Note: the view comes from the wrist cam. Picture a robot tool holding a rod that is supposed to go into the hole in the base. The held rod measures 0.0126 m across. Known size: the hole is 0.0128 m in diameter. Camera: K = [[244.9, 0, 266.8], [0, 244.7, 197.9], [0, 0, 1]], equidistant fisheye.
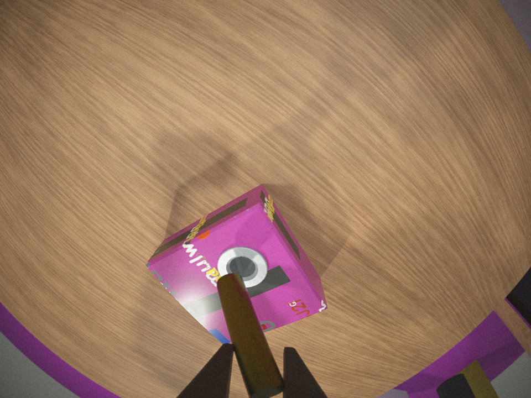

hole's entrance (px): (242, 269)
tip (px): (230, 283)
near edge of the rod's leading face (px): (232, 273)
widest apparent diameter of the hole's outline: 26 px
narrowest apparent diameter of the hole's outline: 20 px
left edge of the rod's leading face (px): (216, 283)
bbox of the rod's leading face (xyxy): [216, 273, 243, 292]
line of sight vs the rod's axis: 47 deg
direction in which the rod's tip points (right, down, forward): [-0.32, -0.44, 0.84]
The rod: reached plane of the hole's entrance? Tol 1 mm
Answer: no
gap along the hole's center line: 10 mm
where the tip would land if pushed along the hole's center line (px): (233, 270)
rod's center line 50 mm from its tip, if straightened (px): (207, 381)
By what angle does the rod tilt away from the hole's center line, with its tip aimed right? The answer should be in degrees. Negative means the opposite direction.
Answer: -21
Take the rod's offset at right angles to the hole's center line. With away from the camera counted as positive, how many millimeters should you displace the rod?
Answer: -2 mm
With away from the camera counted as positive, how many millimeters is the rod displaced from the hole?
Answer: 2 mm
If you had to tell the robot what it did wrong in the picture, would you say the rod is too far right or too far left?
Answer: I'd say it's too far left.
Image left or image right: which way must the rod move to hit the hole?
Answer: Image right
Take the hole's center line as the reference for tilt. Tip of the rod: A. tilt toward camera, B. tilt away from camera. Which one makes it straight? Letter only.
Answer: B
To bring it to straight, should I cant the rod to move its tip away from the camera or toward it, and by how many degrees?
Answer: Tip away from the camera, 2°
